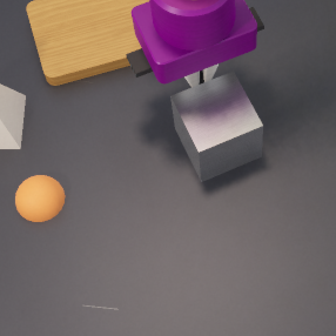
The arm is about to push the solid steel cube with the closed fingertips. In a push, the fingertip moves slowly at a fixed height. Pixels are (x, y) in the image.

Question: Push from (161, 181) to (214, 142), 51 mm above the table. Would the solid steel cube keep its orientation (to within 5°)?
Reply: No.
